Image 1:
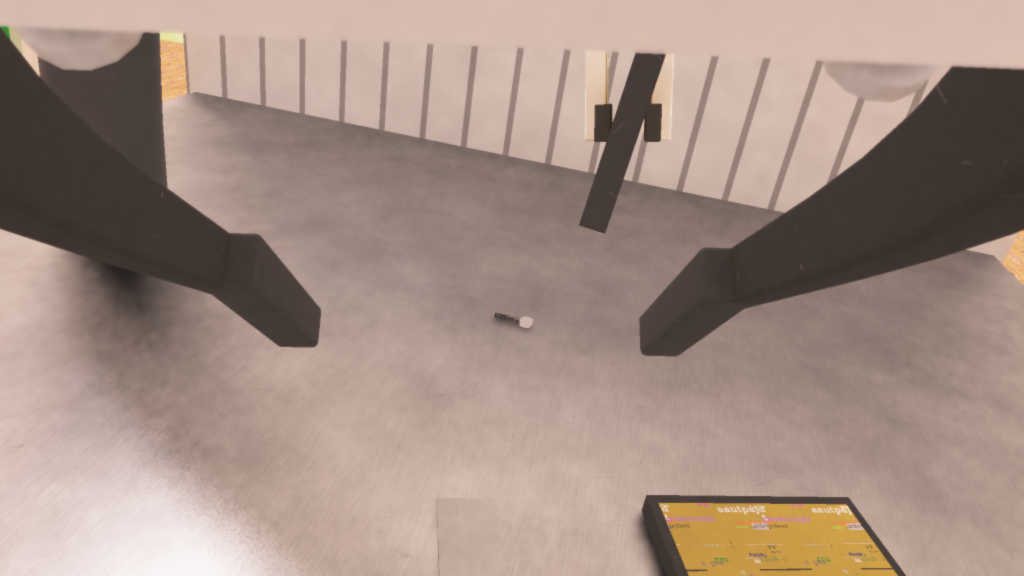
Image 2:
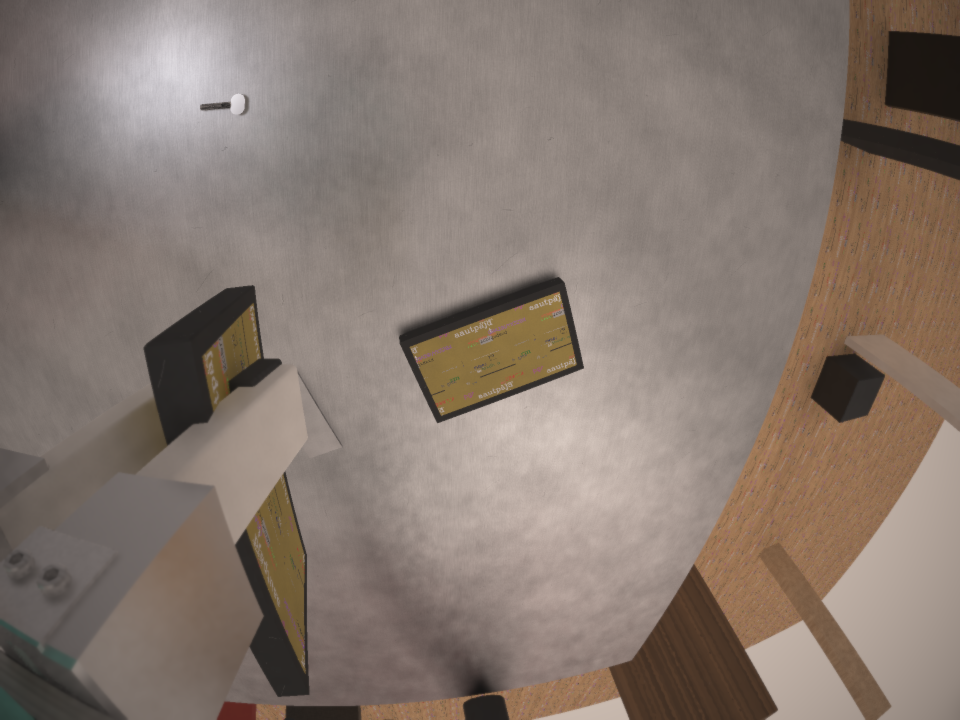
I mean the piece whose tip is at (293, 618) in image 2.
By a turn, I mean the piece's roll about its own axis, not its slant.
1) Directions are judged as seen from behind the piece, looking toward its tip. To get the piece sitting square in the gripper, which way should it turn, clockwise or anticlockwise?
Clockwise
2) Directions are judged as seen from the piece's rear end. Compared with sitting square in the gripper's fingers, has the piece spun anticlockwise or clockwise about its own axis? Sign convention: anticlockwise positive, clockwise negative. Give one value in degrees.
17.4
